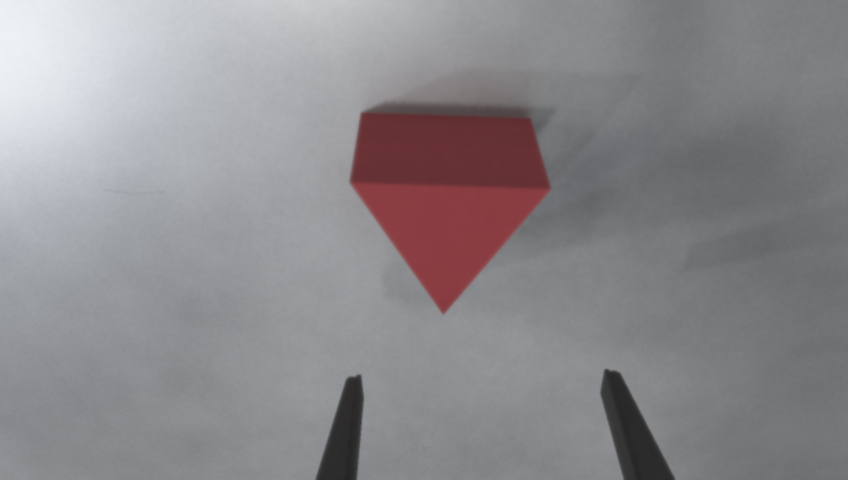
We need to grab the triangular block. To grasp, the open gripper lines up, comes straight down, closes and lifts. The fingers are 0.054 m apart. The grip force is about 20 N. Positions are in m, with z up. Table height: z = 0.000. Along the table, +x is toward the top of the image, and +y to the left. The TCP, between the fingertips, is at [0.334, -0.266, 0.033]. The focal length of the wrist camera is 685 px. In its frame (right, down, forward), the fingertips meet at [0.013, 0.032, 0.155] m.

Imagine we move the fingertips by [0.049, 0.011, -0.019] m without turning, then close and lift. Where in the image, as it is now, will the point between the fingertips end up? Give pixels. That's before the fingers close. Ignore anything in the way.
[436, 152]

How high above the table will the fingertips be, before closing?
0.014 m

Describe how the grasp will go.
It's held firmly, and lifts cleanly.
